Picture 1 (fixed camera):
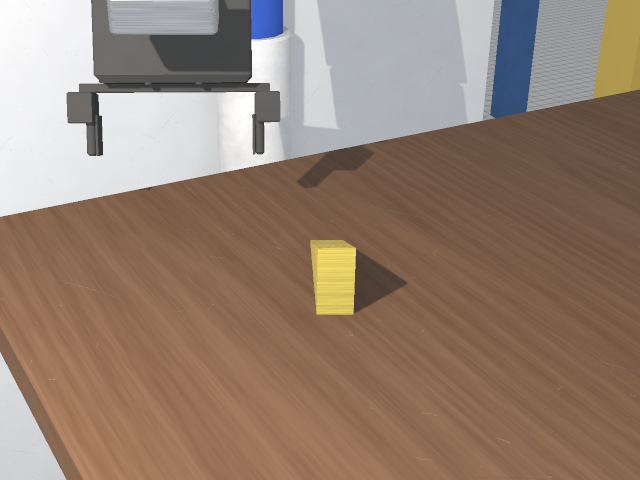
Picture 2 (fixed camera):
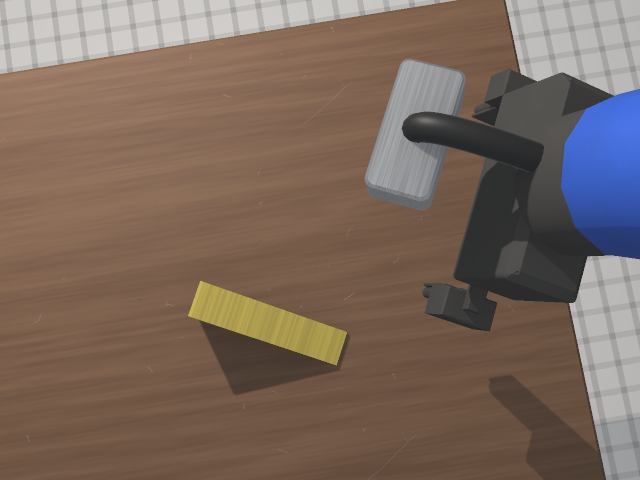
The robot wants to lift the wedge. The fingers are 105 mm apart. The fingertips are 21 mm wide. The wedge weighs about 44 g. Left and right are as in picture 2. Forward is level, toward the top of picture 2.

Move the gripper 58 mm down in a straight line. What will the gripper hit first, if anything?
The table
